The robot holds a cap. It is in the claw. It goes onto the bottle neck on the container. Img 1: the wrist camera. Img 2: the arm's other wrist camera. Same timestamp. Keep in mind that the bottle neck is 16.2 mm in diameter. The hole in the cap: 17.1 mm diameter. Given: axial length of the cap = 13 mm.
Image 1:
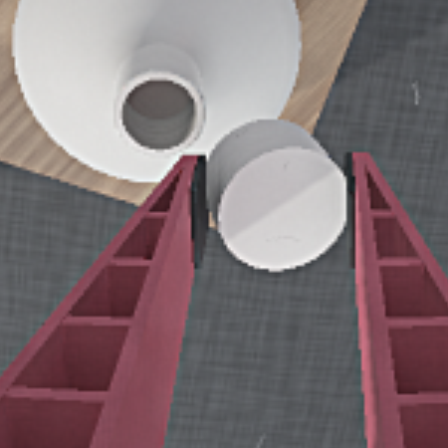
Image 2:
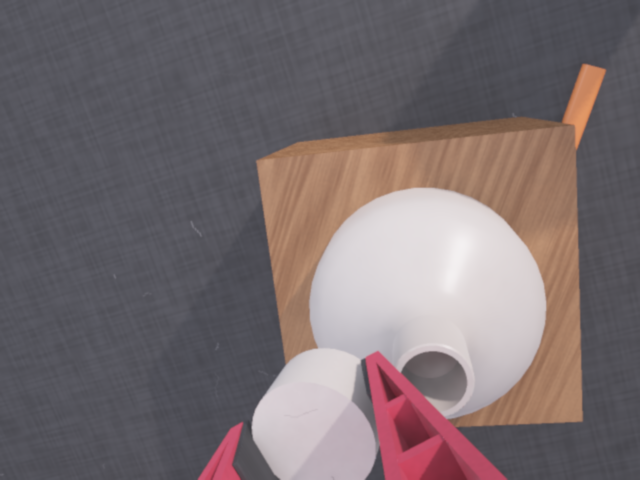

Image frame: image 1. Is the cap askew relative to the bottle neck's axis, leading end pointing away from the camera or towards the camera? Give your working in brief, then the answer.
Leading end at (263, 177)
10 mm back along its center line: (280, 203)
If it were straight, that would be at (270, 202)
The difference has a component of 2.4 px away from the camera
At about 5.58 px/mm, that's 2.4 / 5.58 = 0.4 mm
Its back end leans asin(0.4 / 10) = 2° that way, so its leading end points towards the camera
So: Towards

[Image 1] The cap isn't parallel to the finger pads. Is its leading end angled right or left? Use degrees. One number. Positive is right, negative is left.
-18

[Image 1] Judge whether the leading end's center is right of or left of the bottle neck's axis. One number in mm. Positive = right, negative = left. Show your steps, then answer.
Leading end at (263, 177), bottle neck at (159, 115)
Gap along the axis ≈ 8.9 mm
Pushed straight on, it lands at (258, 156)
Its miss has a component of 90.6 px right
Scale that way ≈ 5.72 px/mm
Offset = 90.6 / 5.72 = 15.8 mm
So: 15.8

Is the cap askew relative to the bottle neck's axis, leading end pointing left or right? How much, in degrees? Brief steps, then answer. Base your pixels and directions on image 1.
Leading end at (263, 177)
10 mm back along its center line: (280, 203)
If it were straight, that would be at (270, 202)
The difference has a component of 9.7 px right
At about 6.26 px/mm, that's 9.7 / 6.26 = 1.5 mm
Its back end leans asin(1.5 / 10) = 9° that way, so its leading end points left
So: 9° left

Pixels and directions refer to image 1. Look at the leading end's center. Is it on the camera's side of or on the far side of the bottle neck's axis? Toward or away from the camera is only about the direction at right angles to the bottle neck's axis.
Far side

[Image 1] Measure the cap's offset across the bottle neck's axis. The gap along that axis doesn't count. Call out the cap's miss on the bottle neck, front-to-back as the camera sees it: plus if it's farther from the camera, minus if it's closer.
+10.7 mm

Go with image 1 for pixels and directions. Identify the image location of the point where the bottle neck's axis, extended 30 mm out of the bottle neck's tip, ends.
(162, 187)

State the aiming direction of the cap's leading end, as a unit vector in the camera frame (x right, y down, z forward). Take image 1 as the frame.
[-0.30, -0.24, 0.92]

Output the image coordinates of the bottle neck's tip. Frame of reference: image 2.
(433, 382)

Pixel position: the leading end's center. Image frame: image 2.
(331, 400)

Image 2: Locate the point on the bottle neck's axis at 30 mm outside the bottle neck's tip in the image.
(444, 474)

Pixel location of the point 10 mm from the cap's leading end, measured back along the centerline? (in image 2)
(316, 430)

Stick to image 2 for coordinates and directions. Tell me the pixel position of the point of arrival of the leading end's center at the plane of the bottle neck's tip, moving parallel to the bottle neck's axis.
(336, 378)

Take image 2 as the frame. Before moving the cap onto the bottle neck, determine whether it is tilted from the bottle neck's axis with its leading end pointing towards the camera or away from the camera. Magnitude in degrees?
3° towards

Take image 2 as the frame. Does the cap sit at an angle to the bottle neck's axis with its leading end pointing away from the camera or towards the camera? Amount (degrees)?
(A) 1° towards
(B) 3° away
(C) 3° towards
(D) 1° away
C
